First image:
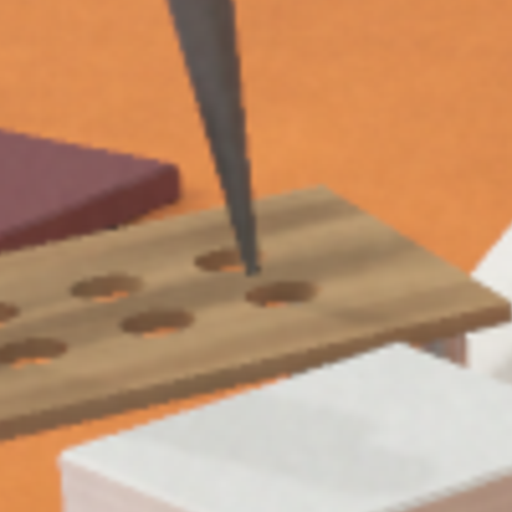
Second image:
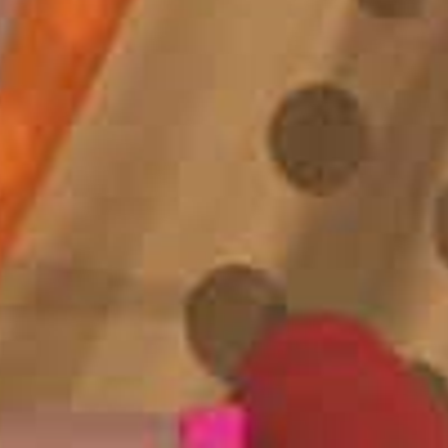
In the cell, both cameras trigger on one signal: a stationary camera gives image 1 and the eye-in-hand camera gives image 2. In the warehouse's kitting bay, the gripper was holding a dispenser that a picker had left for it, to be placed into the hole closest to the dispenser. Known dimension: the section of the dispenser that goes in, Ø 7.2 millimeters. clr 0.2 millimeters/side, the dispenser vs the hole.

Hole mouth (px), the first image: [282, 294]
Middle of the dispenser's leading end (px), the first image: [253, 273]
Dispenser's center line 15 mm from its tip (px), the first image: [225, 129]
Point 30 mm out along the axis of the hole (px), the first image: [255, 4]
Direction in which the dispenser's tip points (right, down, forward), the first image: [0.16, 0.96, 0.24]
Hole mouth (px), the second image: [236, 324]
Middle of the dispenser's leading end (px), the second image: [275, 315]
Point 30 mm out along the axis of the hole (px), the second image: [205, 433]
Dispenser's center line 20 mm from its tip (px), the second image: [298, 369]
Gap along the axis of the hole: 2 mm
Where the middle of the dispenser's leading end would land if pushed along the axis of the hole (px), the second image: [276, 309]
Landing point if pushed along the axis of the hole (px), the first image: [255, 292]

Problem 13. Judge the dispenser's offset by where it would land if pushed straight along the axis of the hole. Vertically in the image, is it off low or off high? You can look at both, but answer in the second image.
High

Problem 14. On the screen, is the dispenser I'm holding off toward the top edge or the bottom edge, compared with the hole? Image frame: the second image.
top

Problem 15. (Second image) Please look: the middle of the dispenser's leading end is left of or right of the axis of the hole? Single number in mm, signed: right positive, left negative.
+3

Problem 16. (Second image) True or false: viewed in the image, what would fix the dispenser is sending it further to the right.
False

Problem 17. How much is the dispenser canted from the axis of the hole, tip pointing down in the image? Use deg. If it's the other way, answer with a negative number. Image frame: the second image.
+1.5

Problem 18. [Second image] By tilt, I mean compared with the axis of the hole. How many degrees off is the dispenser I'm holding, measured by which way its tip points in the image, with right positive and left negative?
-5.7°

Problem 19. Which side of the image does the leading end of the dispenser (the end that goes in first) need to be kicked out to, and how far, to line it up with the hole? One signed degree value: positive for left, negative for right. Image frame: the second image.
-5.7°

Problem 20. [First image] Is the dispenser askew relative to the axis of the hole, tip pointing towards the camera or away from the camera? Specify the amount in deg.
2.8 degrees towards

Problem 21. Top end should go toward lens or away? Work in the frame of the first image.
toward
